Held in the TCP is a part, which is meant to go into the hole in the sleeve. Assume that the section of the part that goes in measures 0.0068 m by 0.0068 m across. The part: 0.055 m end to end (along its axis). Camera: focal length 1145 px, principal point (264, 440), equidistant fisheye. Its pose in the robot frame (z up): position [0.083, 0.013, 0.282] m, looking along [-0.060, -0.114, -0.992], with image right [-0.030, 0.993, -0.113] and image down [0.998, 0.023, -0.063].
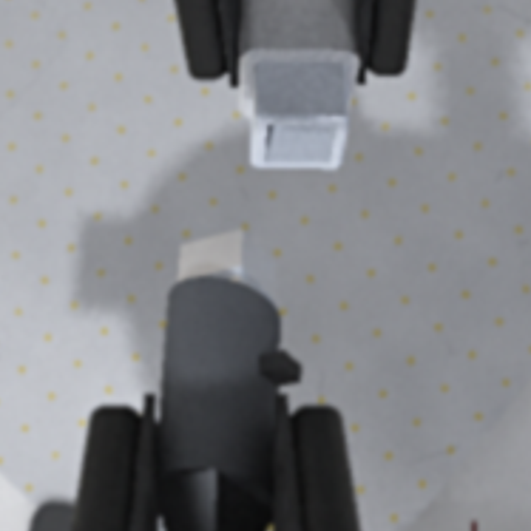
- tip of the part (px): (228, 252)
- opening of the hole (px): (299, 144)
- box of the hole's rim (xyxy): [264, 125, 336, 163]
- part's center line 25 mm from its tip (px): (215, 493)
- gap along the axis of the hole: 17 mm
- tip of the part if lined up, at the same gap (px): (304, 284)
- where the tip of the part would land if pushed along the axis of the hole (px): (228, 108)

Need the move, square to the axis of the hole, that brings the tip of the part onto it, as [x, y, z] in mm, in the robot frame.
[1.6, 6.9, -7.6]

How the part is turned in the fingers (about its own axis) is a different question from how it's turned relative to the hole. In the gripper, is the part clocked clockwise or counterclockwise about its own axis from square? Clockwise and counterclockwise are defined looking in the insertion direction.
counterclockwise

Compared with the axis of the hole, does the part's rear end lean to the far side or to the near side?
near side

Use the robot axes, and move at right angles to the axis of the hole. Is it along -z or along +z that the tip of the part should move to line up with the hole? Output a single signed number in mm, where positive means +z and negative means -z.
-8

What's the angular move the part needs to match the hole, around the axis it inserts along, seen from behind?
29 degrees clockwise

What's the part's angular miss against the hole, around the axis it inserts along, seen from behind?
29 degrees counterclockwise

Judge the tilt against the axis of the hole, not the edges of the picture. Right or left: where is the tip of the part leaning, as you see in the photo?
right

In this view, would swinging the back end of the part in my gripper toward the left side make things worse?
Yes

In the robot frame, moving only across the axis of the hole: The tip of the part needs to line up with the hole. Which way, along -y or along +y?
+y

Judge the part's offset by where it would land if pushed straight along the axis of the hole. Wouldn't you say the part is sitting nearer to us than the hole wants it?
Yes

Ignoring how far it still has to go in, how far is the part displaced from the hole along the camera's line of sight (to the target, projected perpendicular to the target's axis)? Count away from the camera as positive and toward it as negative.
-7 mm
